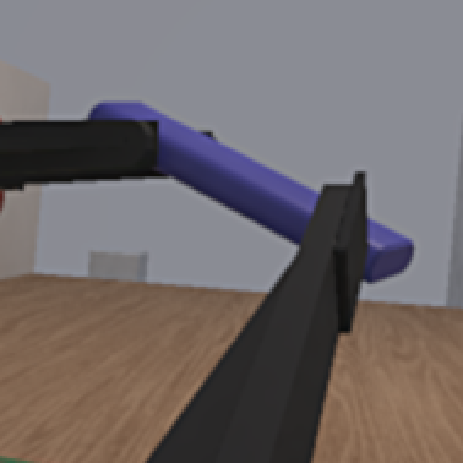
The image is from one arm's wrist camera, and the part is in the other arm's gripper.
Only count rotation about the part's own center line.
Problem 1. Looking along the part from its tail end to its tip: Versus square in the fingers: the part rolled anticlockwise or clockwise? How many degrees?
9 degrees clockwise
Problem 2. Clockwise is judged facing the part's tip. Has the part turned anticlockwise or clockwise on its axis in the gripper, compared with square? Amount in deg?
9 degrees anticlockwise
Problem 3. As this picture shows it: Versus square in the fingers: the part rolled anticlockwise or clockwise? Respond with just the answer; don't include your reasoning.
Anticlockwise
